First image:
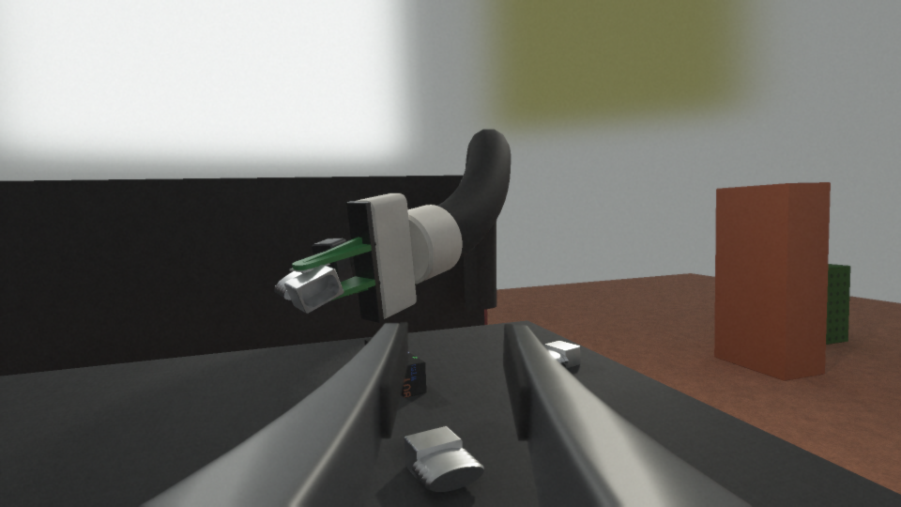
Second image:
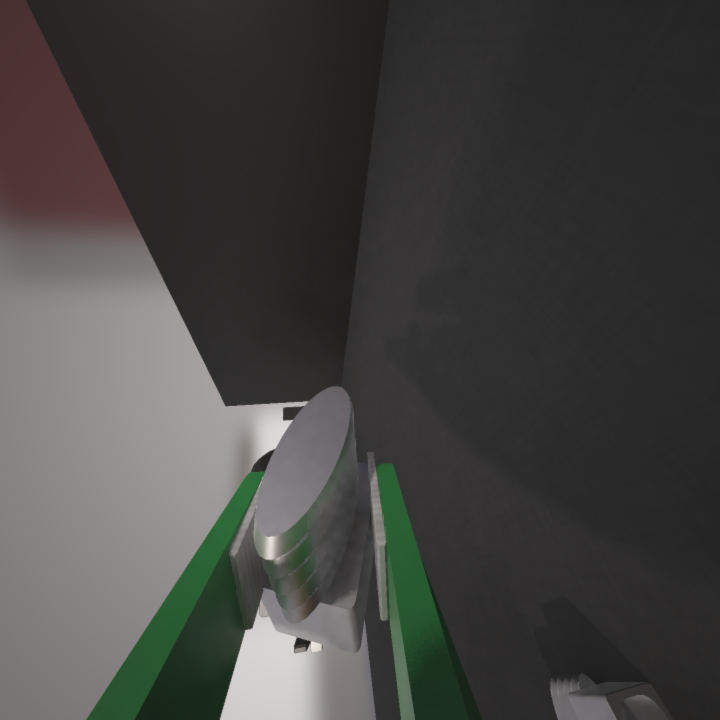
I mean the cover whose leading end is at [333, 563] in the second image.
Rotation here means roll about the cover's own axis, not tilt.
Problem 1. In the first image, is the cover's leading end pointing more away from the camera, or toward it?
Toward

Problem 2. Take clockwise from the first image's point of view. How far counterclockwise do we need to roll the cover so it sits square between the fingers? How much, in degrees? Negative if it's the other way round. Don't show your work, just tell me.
-14
